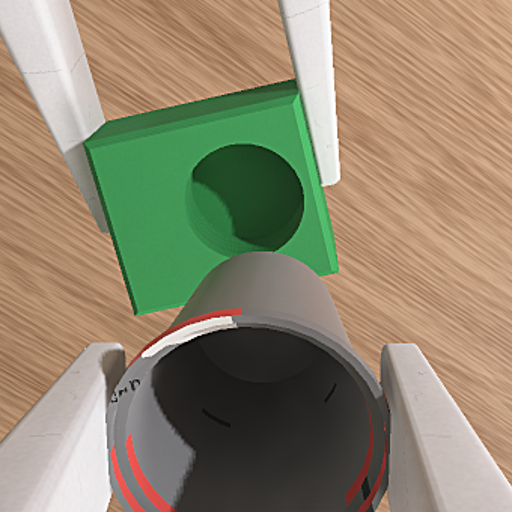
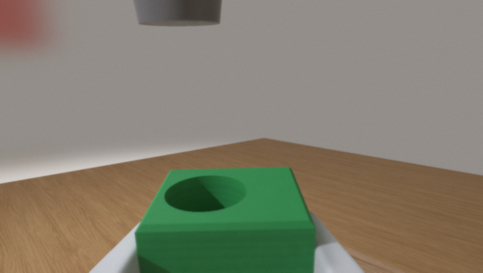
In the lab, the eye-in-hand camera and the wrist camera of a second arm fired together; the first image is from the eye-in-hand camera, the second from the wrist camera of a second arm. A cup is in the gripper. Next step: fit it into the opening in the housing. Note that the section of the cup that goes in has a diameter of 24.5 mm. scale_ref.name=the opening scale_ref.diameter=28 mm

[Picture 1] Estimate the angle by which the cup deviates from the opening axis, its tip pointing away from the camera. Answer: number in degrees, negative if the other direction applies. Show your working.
Tip at (262, 319)
30 mm back along its center line: (252, 417)
If it were straight, that would be at (253, 417)
The difference has a component of 0.2 px further from the camera
At about 6.69 px/mm, that's 0.2 / 6.69 = 0.0 mm
Its rear end leans asin(0.0 / 30) = 0° that way
Answer: 0
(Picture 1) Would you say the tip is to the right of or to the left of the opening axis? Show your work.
Tip at (262, 319), opening at (244, 202)
Gap along the axis ≈ 54.3 mm
Pushed straight in, it lands at (272, 217)
Its miss has a component of 30.4 px to the right
Scale that way ≈ 4.33 px/mm
Offset = 30.4 / 4.33 = 7.0 mm
Answer: Right
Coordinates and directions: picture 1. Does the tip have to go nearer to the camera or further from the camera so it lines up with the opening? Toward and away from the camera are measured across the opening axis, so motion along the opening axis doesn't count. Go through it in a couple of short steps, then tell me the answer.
Picture 1: tip at (262, 319), opening at (244, 202)
Picture 2: tip at (180, 23), opening at (206, 191)
Let g be the gap along the axis, d the offset away from picture 1's camera, and s the offset to the right in picture 1
s ≈ 7.0 mm
In picture 1 it looks 18.6 mm out along the axis: 0.3 g + 0.95 d - 0.06 s = 18.6
In picture 2 it looks 51.5 mm out along the axis: 0.9 g + 0.38 d + 0.21 s = 51.5
Solving: g = 54.4 mm, d = 2.8 mm
Answer: Nearer
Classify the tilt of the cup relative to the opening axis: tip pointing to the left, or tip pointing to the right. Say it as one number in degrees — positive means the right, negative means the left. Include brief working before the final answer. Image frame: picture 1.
Tip at (262, 319)
30 mm back along its center line: (252, 417)
If it were straight, that would be at (253, 417)
The difference has a component of 0.9 px to the left
At about 7.49 px/mm, that's 0.9 / 7.49 = 0.1 mm
Its rear end leans asin(0.1 / 30) = 0° that way
Answer: 0
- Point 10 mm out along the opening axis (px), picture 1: (241, 216)
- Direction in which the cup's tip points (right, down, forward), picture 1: [0.00, -0.25, 0.97]
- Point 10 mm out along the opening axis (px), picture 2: (204, 164)
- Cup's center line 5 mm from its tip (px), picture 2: (178, 6)
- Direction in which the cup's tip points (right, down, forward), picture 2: [0.02, 0.96, 0.29]
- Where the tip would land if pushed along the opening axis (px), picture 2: (192, 185)
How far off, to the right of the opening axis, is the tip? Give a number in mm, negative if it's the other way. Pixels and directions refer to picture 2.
-4.7
